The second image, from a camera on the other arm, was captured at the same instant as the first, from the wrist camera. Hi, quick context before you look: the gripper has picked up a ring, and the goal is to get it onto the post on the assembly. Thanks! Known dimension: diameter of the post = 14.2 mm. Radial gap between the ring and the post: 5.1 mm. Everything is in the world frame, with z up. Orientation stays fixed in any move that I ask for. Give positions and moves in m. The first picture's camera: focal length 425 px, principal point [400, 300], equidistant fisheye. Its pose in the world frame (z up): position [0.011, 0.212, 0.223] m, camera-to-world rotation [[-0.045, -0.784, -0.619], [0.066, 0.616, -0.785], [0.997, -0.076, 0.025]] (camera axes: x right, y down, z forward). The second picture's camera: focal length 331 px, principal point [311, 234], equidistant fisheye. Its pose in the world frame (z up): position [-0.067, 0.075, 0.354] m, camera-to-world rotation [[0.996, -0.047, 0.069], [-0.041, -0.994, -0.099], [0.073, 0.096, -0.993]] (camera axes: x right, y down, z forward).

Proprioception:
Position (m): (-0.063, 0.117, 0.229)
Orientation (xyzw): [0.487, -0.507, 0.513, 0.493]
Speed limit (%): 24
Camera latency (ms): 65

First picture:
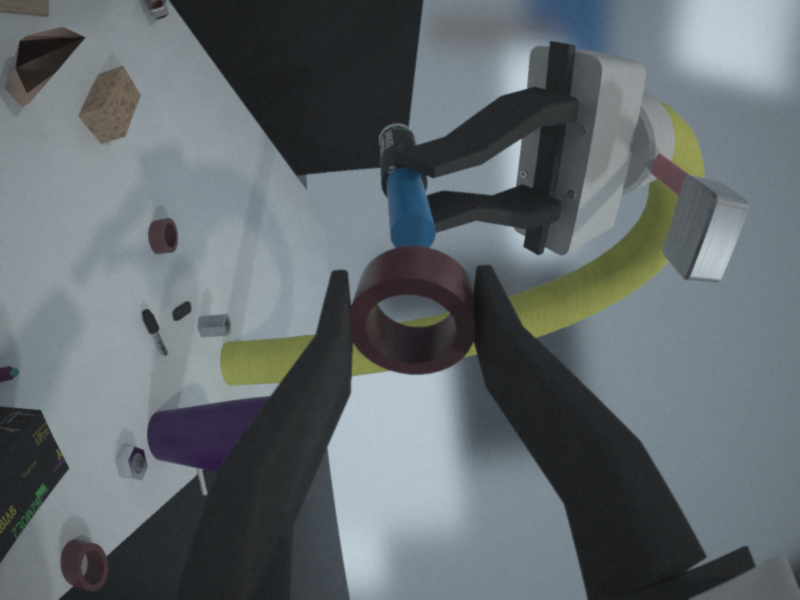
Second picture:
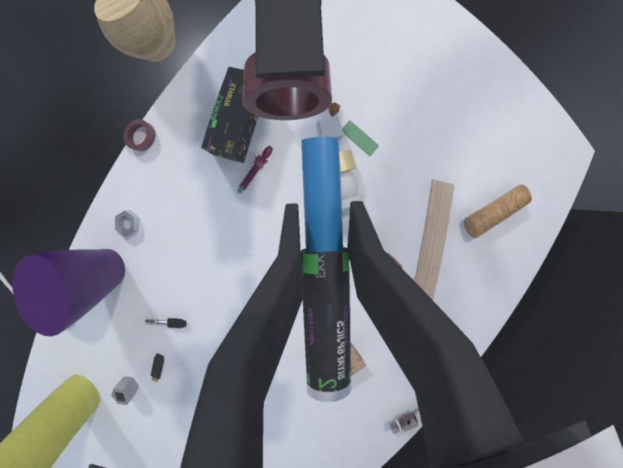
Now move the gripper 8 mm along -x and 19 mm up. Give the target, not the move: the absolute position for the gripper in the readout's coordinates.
(-0.071, 0.117, 0.248)
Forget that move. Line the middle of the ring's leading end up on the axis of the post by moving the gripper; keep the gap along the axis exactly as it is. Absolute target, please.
(-0.051, 0.117, 0.230)
